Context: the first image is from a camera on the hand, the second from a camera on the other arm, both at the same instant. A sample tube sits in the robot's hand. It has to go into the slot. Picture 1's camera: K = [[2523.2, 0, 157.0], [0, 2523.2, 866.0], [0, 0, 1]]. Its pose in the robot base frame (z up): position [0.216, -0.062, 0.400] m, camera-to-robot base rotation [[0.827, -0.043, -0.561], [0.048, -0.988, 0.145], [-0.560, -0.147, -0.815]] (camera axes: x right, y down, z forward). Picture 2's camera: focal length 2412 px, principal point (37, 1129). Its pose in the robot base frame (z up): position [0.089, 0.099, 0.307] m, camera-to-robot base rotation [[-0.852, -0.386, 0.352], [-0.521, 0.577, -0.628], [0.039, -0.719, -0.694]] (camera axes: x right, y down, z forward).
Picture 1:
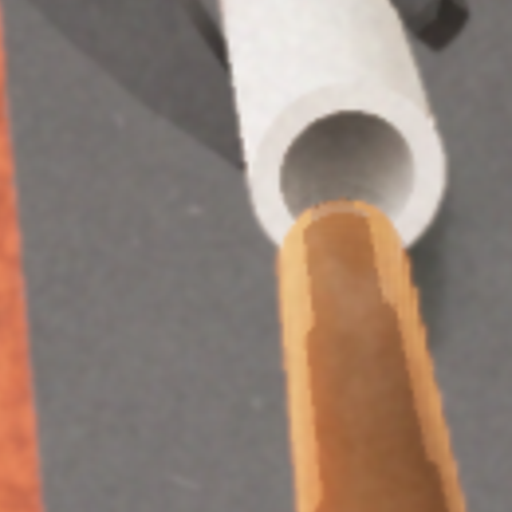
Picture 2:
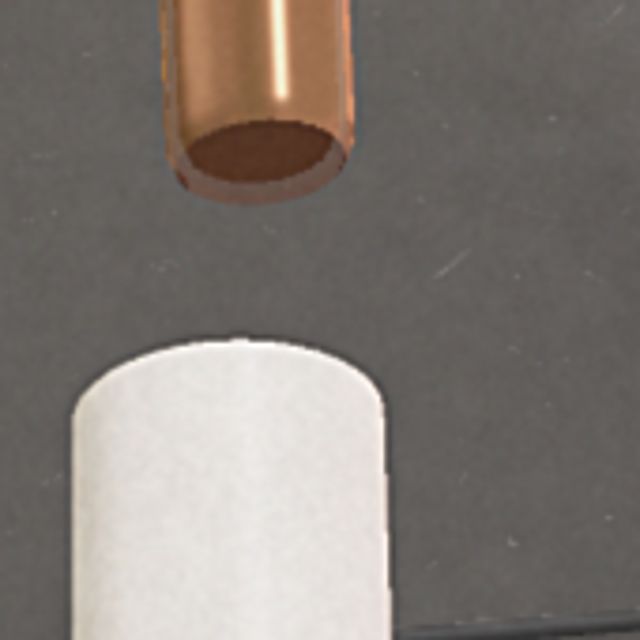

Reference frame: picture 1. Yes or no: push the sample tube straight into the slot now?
No. Tilt the sample tube's rear end 6° away from the viewer, pivoting on its leading end. Shift the sample tube 1.7 mm to the right. Then slide it straight in.
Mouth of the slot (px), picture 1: (347, 177)
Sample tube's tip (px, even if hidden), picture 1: (341, 258)
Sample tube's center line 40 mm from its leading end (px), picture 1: (377, 488)
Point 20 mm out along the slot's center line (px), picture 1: (375, 293)
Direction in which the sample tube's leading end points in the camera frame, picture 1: [0.02, -0.51, 0.86]
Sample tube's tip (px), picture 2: (260, 164)
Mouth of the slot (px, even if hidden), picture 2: (227, 423)
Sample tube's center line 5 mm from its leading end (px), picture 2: (255, 57)
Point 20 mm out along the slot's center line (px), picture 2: (219, 18)
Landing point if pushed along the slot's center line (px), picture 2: (266, 419)
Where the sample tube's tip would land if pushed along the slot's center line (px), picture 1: (325, 189)

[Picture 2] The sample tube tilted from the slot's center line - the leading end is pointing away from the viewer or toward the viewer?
Away
